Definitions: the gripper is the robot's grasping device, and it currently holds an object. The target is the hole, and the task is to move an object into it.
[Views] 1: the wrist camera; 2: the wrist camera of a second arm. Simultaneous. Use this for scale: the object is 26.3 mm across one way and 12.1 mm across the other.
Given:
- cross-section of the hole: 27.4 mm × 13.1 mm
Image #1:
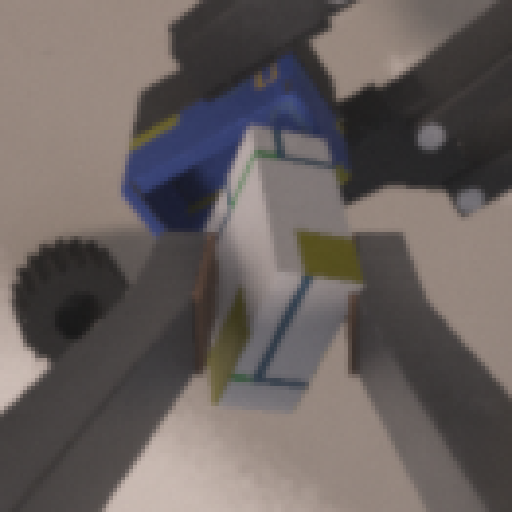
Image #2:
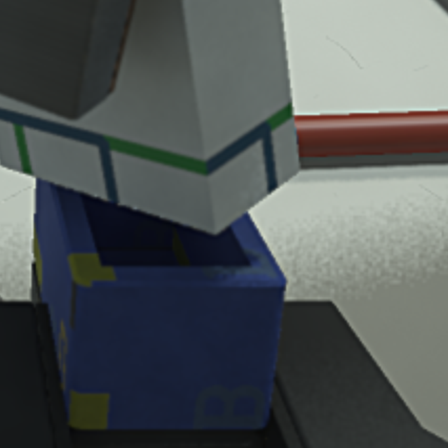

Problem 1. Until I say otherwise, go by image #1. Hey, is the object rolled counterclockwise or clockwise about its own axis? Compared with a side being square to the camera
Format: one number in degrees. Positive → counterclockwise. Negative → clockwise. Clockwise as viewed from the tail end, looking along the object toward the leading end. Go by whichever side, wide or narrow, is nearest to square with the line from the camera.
-27
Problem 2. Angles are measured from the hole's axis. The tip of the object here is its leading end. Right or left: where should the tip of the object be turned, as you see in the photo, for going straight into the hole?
right
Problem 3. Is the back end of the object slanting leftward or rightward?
It slants rightward.
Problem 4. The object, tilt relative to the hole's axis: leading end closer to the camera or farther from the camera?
closer
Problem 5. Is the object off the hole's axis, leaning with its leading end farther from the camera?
no
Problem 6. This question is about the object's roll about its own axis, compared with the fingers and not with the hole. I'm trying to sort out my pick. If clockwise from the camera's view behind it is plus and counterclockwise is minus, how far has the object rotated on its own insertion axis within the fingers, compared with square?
22°
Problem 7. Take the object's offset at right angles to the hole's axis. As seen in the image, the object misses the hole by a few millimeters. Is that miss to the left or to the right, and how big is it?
To the right, 3.5 mm
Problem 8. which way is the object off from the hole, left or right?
right
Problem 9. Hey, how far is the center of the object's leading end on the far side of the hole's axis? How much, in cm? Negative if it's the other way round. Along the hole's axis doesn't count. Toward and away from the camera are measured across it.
-0.04
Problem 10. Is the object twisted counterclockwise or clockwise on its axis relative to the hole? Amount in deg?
counterclockwise, 39 degrees
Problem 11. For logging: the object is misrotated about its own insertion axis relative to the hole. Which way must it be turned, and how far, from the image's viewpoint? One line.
clockwise 39 degrees
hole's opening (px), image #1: (236, 184)
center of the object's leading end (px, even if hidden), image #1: (258, 195)
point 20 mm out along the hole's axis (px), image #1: (235, 259)
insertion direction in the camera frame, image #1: [-0.08, -0.43, 0.90]
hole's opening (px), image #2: (146, 193)
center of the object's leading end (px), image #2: (140, 172)
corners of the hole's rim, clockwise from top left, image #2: (62, 135), (182, 135), (252, 266), (101, 266)
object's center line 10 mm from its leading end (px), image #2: (124, 76)
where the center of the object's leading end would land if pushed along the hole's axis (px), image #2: (137, 209)
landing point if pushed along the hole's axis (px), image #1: (258, 182)
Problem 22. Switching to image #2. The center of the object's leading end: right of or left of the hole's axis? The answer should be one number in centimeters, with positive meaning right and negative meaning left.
-0.07
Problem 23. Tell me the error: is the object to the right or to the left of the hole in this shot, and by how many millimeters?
To the left, 0.7 millimeters
